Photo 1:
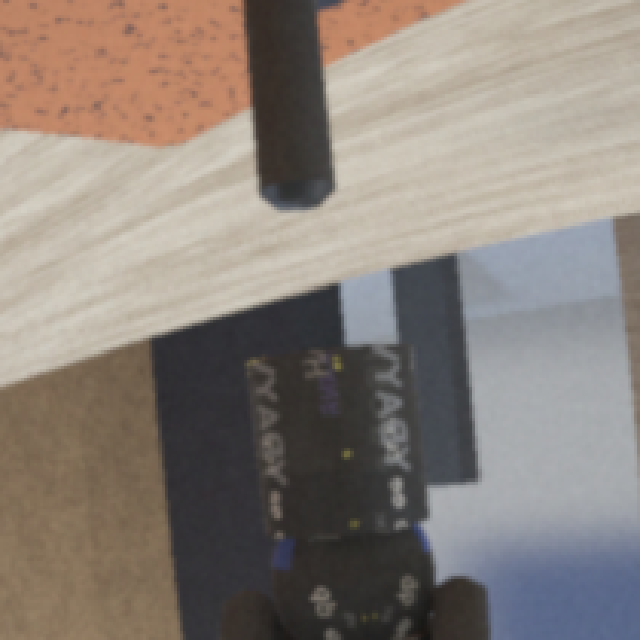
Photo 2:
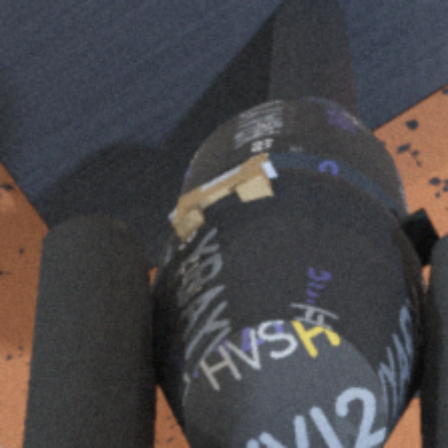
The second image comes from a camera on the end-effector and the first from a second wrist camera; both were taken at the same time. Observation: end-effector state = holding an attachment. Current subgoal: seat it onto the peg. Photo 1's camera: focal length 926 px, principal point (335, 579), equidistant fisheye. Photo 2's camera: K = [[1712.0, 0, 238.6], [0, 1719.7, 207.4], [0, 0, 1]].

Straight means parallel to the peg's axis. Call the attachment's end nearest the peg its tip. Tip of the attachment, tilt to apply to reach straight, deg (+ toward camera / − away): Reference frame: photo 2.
3°

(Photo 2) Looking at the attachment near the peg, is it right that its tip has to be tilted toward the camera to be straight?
Yes

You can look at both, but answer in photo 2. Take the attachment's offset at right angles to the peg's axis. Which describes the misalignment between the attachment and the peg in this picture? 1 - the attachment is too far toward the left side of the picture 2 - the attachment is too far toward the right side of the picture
1

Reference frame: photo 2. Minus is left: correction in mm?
2.1 mm
